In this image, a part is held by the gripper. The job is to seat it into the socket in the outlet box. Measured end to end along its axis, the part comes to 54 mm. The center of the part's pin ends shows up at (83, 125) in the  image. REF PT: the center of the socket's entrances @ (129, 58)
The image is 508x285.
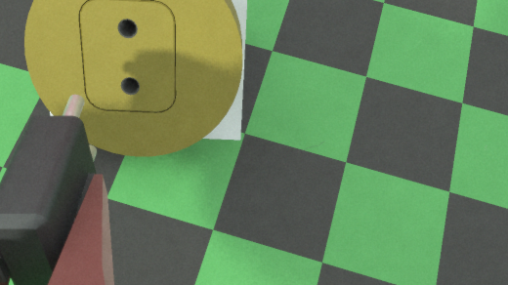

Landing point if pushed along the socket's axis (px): (99, 101)

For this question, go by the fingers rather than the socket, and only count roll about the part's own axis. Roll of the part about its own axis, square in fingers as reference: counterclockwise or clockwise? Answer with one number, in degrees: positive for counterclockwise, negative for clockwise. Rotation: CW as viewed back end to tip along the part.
0

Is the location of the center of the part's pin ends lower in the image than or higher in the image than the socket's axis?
Lower

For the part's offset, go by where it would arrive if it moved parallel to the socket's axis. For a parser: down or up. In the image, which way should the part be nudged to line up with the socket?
up
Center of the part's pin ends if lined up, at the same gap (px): (116, 77)

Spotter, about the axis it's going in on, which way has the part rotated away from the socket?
Counterclockwise

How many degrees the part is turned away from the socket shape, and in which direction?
3° counterclockwise
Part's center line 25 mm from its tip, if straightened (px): (59, 163)
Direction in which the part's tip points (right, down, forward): [-0.01, -0.67, 0.74]
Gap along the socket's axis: 20.2 mm

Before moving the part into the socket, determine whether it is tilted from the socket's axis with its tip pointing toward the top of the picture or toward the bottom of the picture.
Up
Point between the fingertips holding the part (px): (64, 181)

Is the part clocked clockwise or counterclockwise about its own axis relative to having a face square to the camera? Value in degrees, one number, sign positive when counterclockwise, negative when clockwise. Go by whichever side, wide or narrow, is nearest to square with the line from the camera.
25
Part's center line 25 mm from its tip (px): (63, 184)
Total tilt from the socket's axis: 16 degrees
